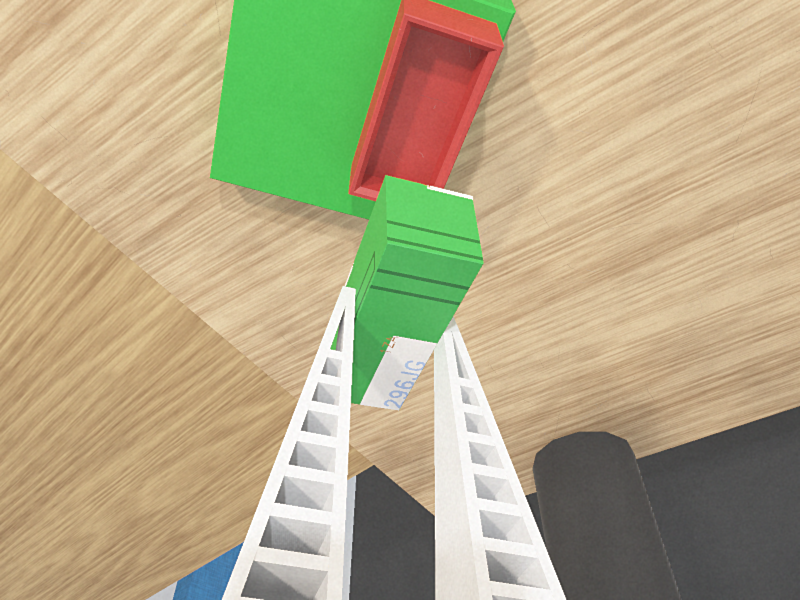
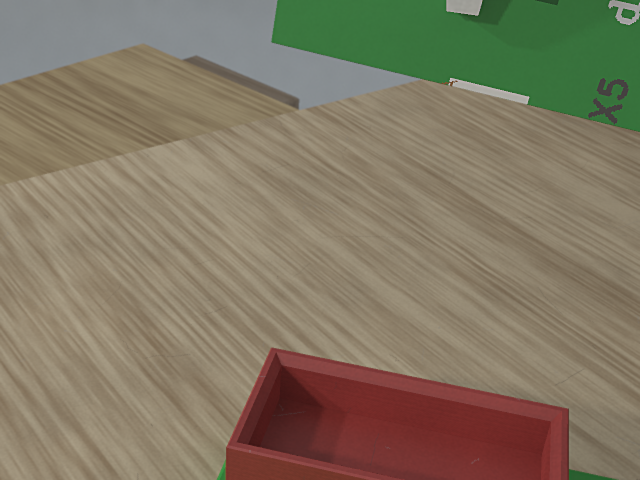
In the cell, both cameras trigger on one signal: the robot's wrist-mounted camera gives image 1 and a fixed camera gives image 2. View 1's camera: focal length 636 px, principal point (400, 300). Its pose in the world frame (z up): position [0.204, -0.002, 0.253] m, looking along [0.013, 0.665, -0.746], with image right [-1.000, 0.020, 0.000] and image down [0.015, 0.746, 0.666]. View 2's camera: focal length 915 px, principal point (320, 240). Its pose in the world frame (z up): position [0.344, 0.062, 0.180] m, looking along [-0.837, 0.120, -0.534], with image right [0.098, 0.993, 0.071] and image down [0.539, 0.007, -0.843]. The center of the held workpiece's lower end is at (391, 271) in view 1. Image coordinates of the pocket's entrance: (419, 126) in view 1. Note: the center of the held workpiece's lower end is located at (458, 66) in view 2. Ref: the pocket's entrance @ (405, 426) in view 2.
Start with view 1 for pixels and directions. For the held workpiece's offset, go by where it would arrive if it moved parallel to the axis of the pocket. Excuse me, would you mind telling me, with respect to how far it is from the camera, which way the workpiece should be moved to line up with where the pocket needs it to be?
Farther from the camera
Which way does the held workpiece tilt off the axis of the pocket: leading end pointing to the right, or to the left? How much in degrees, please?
2 deg left
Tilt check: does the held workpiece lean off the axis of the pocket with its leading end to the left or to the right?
Left
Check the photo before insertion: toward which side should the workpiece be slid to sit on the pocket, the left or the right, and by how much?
The right, 9 mm
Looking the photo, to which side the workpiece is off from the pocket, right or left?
Left
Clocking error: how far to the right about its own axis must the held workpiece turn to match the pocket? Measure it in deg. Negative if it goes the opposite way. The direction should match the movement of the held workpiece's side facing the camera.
0
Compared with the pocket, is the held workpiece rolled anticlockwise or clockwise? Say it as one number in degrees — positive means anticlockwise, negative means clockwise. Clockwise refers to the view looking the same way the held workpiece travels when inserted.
0
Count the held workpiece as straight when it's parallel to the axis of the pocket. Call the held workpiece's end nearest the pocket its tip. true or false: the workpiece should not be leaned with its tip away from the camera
false
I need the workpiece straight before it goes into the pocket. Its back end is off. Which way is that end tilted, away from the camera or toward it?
Away from the camera.
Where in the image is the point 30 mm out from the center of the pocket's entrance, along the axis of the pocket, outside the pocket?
(421, 169)
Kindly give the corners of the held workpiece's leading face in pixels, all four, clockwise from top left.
(385, 174), (472, 195), (396, 345), (327, 333)
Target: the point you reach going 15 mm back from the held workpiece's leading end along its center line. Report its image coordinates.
(393, 316)
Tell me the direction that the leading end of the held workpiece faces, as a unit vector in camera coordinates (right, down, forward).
[-0.03, -0.74, 0.67]
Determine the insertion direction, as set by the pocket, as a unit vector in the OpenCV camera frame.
[0.00, -0.67, 0.75]
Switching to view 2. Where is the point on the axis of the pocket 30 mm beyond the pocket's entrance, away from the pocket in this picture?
(423, 317)
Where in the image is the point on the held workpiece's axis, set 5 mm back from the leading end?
(465, 36)
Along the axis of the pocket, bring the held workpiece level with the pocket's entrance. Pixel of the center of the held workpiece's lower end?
(395, 456)
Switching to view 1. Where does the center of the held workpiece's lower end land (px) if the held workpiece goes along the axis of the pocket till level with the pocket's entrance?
(394, 117)
